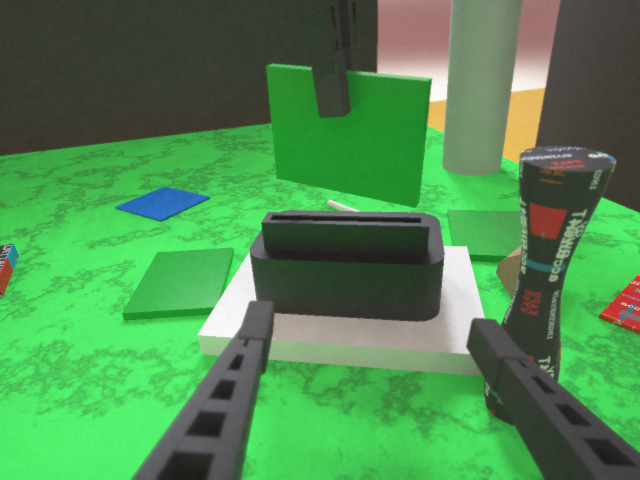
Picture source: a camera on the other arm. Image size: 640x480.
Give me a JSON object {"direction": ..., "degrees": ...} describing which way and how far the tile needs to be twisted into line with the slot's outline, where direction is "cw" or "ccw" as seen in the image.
{"direction": "ccw", "degrees": 18.8}

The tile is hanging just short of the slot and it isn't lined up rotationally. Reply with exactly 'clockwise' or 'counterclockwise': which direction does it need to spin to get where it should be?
counterclockwise

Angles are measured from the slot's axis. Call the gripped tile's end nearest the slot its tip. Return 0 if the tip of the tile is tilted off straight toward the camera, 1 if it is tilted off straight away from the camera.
1

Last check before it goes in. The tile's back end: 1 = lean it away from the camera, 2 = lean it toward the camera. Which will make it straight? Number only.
1

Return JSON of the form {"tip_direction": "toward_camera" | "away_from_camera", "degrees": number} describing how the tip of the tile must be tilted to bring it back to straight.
{"tip_direction": "toward_camera", "degrees": 6.4}
